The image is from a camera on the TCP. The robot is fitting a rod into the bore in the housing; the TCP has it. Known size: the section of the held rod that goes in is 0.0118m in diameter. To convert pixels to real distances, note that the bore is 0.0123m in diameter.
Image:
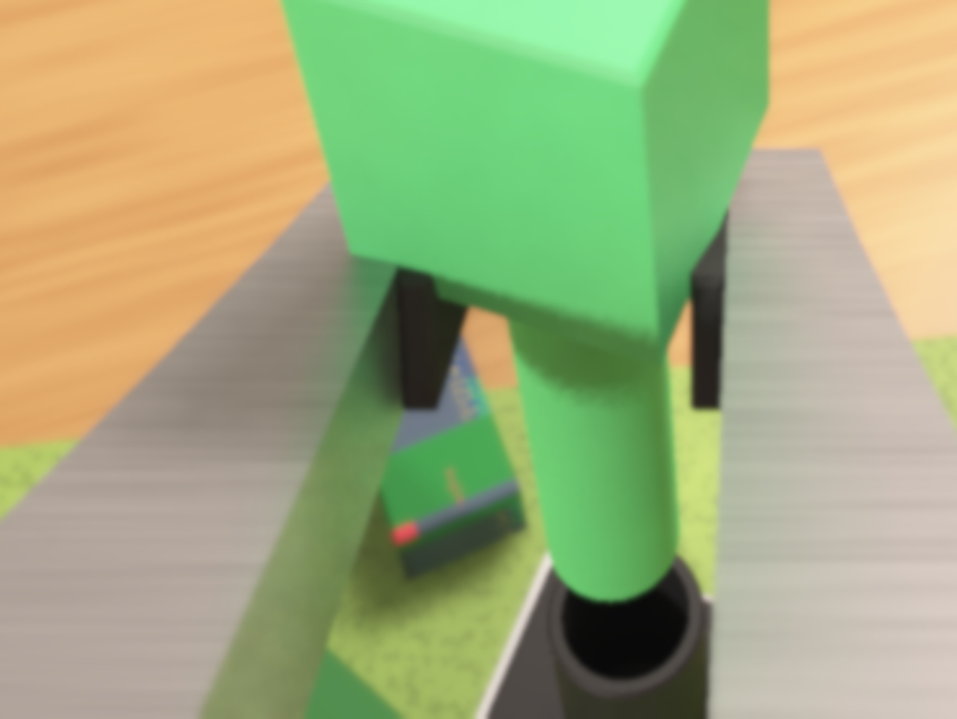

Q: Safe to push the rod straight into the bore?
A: Yes. It's lined up and straight, so guide it straight in.
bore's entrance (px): (625, 612)
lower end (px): (613, 531)
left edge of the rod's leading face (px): (547, 544)
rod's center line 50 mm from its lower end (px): (573, 198)
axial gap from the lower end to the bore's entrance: 17.0 mm
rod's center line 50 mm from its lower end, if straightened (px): (572, 202)
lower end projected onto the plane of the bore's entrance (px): (623, 613)
